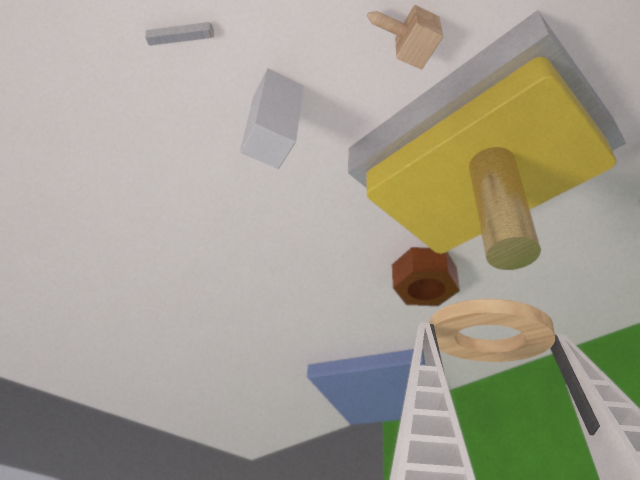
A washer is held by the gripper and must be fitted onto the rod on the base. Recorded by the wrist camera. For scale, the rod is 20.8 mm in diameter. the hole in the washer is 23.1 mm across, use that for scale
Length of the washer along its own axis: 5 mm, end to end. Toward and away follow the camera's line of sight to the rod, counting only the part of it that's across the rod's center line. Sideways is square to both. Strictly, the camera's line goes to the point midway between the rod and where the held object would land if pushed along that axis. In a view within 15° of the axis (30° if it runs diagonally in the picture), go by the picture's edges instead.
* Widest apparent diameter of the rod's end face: 56 px
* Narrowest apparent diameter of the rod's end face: 32 px

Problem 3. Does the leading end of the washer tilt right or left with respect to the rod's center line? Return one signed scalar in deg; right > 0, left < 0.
7

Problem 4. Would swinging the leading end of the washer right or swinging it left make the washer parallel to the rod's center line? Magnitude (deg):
7° left
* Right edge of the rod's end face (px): (540, 249)
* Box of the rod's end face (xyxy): [486, 236, 540, 270]
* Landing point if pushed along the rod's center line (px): (474, 243)
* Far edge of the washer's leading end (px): (496, 349)
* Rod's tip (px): (513, 254)
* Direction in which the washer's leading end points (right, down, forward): [0.13, -0.83, 0.54]

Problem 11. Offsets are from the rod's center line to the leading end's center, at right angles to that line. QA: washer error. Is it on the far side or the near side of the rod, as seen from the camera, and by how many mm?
Near side, 11.1 mm
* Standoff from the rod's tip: 37.4 mm
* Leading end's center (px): (489, 326)

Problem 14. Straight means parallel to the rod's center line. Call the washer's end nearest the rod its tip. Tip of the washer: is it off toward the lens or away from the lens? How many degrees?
Toward the lens, 5°

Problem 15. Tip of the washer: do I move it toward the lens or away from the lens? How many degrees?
Away from the lens, 5°
